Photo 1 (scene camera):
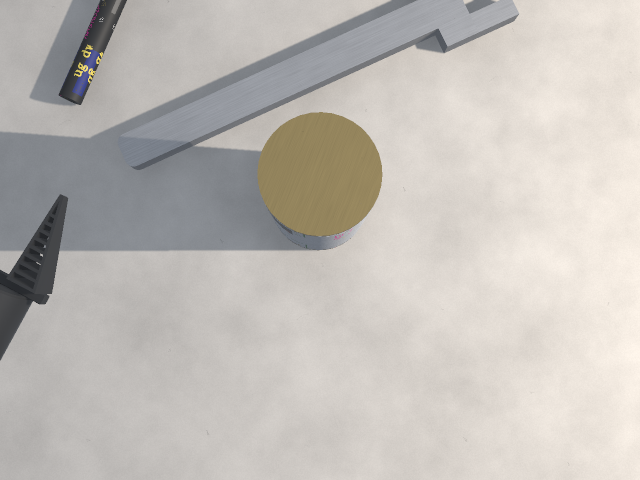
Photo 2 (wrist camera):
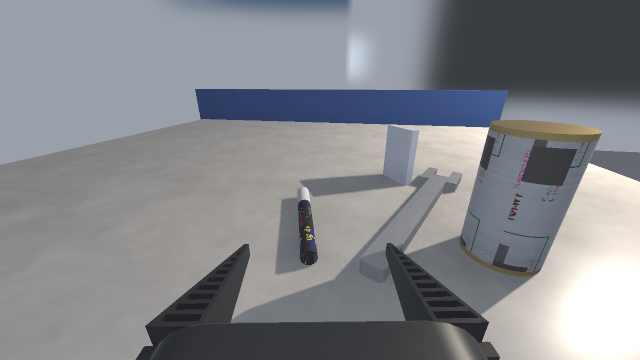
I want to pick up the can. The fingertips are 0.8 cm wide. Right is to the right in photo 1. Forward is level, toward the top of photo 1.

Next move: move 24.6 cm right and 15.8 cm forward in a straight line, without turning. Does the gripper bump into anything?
Yes.
